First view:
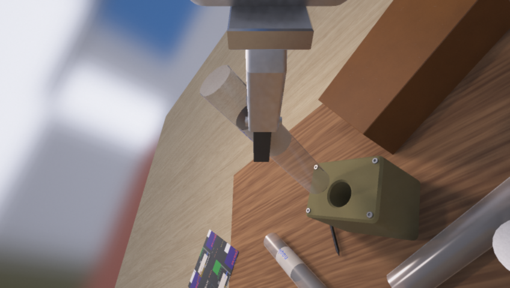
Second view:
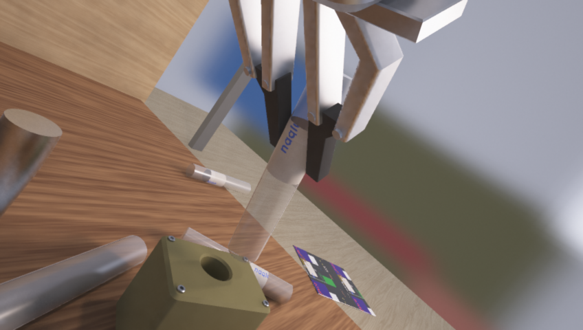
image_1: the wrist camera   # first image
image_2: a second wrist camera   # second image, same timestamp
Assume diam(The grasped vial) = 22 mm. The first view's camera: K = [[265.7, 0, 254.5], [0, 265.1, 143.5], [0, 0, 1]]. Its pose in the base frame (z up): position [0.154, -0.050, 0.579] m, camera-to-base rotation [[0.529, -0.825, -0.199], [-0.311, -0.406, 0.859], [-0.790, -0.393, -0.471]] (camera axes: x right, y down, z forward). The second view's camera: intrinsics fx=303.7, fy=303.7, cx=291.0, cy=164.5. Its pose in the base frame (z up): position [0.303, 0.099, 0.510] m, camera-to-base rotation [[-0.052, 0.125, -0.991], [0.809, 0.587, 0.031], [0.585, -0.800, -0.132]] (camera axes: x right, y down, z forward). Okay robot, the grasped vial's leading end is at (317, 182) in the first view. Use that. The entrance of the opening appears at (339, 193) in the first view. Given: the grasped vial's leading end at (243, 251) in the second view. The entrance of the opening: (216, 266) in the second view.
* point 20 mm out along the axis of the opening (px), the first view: (323, 186)
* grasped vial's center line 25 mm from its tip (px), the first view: (304, 168)
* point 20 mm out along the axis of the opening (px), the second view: (233, 244)
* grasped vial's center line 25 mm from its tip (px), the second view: (257, 223)
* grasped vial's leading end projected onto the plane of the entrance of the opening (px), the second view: (227, 272)
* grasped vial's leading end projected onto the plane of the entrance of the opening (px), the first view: (332, 189)
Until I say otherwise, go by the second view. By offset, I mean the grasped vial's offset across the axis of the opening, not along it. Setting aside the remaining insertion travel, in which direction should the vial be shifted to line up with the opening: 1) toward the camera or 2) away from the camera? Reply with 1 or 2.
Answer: 1
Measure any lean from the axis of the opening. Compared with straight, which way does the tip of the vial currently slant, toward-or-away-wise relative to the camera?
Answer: Away from the camera
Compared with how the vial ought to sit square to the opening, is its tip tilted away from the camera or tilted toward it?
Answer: Away from the camera
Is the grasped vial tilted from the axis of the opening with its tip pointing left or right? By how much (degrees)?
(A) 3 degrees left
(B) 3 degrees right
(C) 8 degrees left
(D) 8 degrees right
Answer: D
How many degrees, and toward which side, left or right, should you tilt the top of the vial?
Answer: 8 degrees, right
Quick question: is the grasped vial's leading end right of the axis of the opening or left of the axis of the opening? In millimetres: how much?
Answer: 8.2 mm right
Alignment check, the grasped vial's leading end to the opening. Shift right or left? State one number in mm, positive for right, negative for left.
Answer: -8.2
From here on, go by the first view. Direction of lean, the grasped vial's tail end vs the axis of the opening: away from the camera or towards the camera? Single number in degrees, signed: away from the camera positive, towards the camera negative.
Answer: -12
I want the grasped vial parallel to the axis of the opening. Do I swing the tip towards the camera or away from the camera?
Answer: towards
